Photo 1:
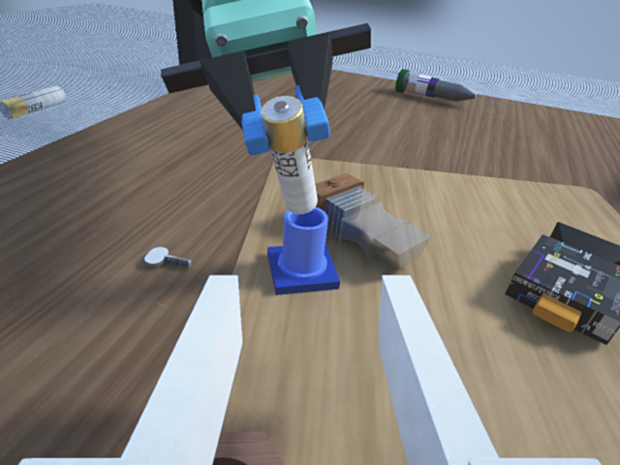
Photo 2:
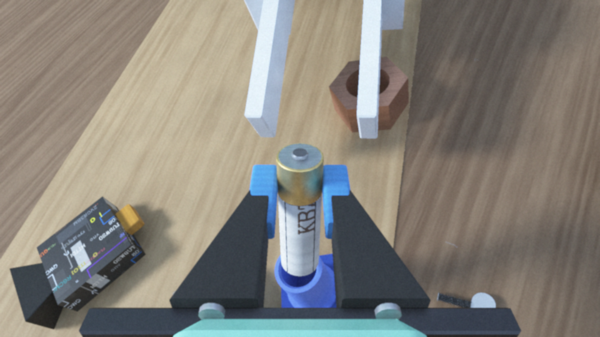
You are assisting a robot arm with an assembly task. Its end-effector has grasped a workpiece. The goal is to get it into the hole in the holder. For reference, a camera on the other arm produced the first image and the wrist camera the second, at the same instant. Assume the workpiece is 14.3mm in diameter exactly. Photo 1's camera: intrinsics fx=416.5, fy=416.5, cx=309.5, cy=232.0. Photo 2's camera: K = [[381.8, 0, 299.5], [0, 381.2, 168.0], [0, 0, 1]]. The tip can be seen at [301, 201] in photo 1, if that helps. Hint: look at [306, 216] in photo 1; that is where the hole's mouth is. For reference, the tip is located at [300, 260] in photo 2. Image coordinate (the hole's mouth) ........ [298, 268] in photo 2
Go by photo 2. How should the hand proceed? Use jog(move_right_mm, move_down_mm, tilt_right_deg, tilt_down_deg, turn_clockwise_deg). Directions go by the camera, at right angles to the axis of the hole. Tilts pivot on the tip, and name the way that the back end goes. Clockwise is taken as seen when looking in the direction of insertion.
jog(-2.7, -0.1, -14, 17, 0)
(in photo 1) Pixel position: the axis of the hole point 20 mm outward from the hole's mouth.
[309, 177]
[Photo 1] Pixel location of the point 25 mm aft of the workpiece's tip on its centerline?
[292, 160]
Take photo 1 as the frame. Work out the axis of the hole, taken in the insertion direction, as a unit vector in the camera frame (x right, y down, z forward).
[-0.07, 0.81, 0.58]
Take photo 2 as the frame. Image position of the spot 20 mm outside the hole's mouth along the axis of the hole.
[284, 249]
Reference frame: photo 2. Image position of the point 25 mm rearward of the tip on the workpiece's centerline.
[300, 214]
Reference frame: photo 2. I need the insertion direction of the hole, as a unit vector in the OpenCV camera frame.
[0.25, 0.55, 0.80]
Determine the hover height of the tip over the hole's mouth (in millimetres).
7.8
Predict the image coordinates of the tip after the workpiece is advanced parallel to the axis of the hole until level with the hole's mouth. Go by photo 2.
[304, 267]
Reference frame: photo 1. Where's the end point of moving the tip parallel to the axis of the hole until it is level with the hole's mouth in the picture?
[300, 216]
